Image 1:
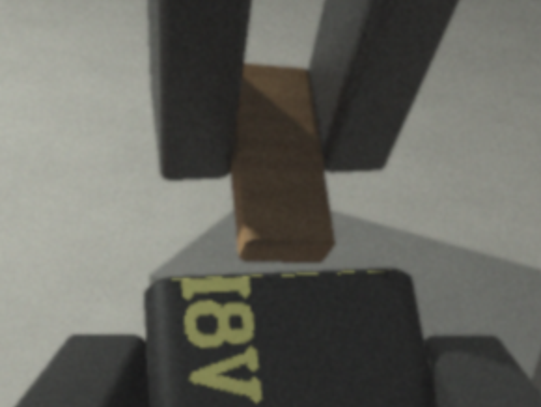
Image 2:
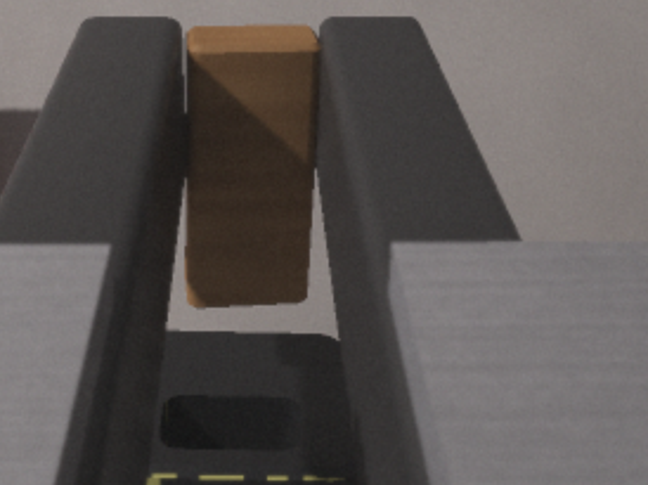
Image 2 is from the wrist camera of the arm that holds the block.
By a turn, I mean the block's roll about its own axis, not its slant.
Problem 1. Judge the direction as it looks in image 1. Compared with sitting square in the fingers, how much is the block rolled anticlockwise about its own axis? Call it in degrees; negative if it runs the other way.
-7
